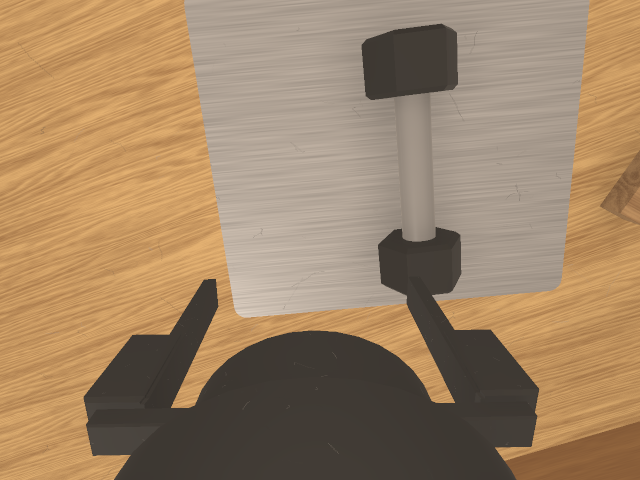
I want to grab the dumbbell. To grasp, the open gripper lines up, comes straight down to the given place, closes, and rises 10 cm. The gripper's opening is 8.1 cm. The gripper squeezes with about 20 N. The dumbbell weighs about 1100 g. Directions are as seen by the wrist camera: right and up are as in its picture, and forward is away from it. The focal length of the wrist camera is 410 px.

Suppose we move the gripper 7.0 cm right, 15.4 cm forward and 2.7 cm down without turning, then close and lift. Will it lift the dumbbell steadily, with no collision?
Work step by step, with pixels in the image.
Open fingertips: [352, 300] and [452, 299]
Their height above the table: 1.9 cm
Way in: clear.
Between the pads: nothing. They close 1.0 cm to the side of it.
Answer: No.

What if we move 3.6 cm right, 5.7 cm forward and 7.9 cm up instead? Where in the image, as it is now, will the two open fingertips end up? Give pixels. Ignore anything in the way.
[307, 140] and [449, 139]

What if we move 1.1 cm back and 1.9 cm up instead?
[210, 247] and [412, 245]
